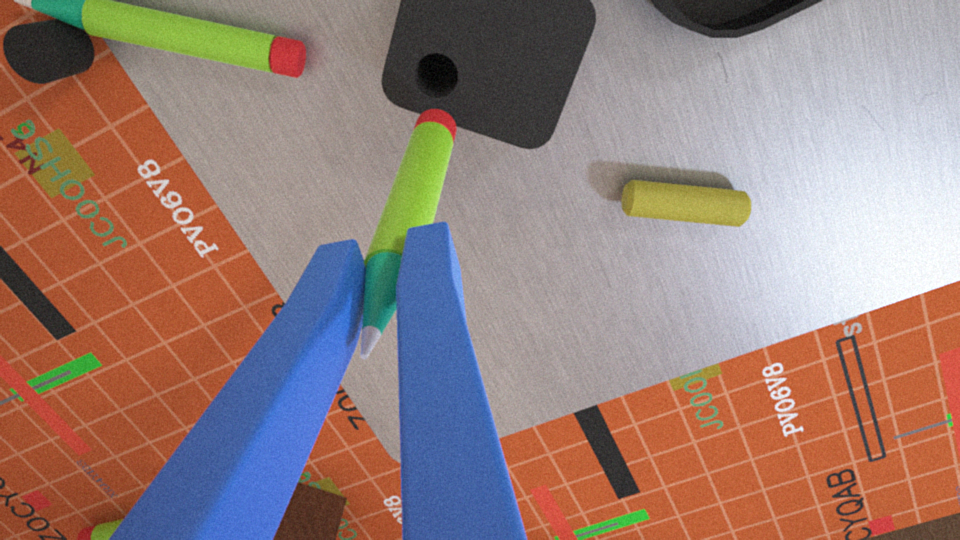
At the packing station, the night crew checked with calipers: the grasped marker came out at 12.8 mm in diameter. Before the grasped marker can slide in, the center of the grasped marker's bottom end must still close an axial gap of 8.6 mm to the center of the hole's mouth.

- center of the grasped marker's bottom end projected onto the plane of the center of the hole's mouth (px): (438, 120)
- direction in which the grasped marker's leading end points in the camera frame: [0.09, -0.62, 0.78]
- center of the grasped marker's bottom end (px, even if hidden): (436, 126)
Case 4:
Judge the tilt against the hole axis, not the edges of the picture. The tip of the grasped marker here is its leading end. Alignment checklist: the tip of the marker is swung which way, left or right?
right
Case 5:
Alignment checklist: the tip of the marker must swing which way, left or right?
left
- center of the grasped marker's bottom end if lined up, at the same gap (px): (433, 80)
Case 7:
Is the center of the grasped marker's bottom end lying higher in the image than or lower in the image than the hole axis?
lower
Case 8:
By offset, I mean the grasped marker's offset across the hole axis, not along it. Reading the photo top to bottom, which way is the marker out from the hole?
Toward the bottom
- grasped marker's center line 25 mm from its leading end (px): (424, 166)
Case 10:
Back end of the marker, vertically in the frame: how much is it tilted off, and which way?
12°, down
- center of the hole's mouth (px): (436, 75)
